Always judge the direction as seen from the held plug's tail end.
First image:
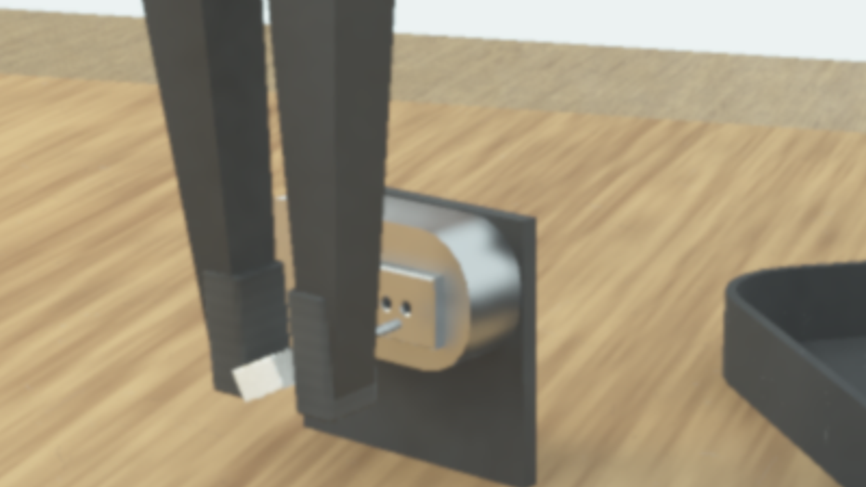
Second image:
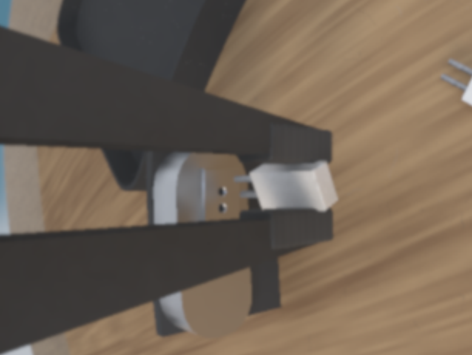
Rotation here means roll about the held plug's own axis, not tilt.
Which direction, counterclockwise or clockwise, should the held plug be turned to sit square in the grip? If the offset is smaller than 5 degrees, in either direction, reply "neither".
Clockwise
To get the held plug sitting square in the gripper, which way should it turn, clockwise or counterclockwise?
Clockwise
